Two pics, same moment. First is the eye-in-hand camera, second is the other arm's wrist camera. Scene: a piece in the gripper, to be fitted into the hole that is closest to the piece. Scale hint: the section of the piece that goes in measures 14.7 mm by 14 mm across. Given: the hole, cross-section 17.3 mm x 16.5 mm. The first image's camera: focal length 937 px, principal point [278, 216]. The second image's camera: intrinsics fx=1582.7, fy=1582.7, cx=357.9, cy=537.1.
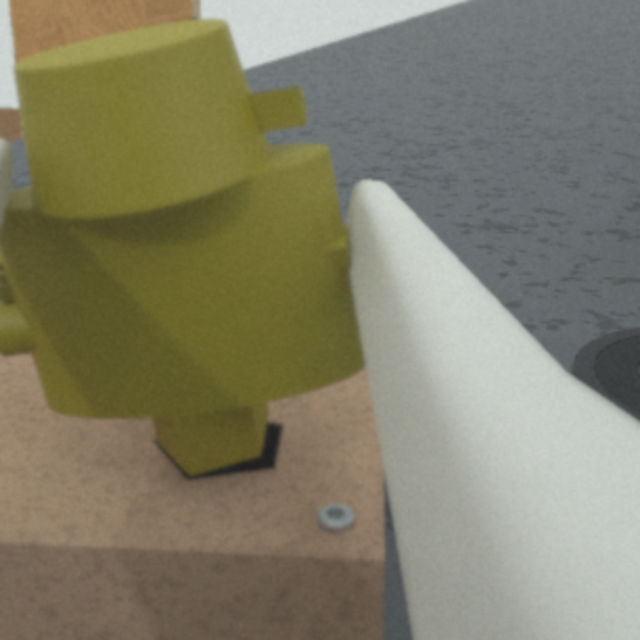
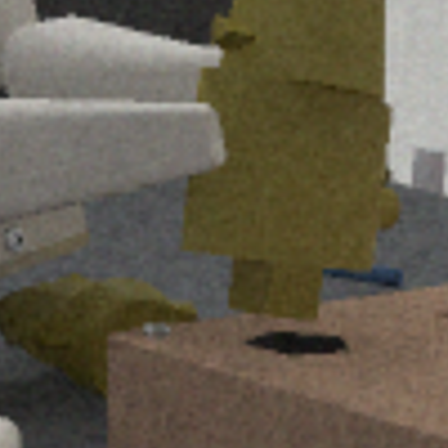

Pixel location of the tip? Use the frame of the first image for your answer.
[218, 440]

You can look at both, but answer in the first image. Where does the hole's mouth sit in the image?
[222, 443]

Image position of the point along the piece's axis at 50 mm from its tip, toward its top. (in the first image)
[123, 52]

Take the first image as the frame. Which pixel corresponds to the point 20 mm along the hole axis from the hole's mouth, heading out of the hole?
[216, 304]

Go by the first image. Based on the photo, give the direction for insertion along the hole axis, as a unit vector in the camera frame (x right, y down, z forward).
[0.02, 0.96, 0.29]

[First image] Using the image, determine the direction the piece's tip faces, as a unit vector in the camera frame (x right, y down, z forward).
[0.19, 0.93, 0.32]

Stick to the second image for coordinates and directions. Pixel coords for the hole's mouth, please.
[299, 343]

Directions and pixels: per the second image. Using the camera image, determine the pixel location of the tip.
[274, 315]

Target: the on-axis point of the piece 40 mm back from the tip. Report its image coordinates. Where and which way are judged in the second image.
[304, 59]

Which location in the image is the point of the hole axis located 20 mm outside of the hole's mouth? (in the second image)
[304, 217]

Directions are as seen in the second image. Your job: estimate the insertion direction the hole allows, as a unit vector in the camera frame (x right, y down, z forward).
[-0.06, 0.94, 0.33]

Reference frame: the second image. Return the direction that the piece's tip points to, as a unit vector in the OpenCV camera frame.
[-0.13, 0.97, 0.18]

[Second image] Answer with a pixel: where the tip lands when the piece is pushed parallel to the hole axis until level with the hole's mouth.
[273, 336]

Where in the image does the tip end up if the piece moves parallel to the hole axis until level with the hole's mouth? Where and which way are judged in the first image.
[219, 465]

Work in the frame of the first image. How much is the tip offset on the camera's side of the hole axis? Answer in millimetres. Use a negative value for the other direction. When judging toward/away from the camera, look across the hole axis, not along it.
5.5

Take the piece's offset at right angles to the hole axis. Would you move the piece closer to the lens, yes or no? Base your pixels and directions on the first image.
No

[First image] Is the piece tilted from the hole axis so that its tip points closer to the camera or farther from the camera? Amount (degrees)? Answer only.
farther, 1°

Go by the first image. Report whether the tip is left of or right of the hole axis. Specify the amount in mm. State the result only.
left, 0.5 mm

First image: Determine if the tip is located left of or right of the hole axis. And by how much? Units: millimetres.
left, 0.5 mm

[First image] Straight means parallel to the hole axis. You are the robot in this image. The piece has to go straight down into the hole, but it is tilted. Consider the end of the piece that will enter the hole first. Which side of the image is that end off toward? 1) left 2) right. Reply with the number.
2

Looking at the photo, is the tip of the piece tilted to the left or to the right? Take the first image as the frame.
To the right.

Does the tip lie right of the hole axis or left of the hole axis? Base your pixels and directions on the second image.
left

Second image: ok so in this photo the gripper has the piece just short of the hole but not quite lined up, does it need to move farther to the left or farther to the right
farther to the right
